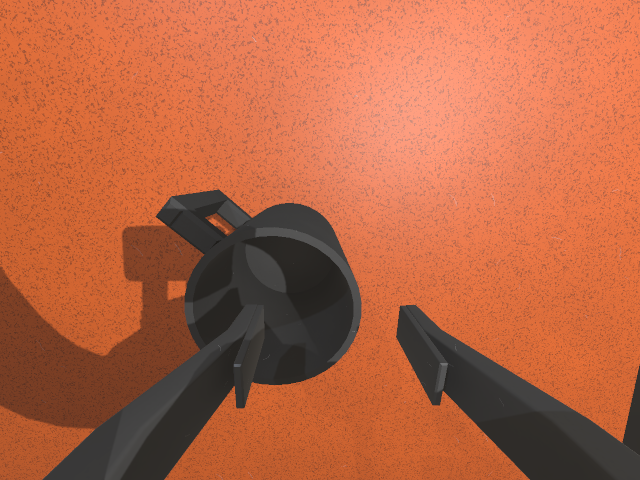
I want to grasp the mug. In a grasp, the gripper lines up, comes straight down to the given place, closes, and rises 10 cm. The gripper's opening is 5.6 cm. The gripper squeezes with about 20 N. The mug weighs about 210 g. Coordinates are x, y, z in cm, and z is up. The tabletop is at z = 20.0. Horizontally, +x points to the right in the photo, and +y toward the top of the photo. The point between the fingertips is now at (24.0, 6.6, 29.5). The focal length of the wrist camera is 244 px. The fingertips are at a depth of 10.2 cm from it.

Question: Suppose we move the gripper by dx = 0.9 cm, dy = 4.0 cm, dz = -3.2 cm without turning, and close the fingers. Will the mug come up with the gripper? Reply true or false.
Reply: false
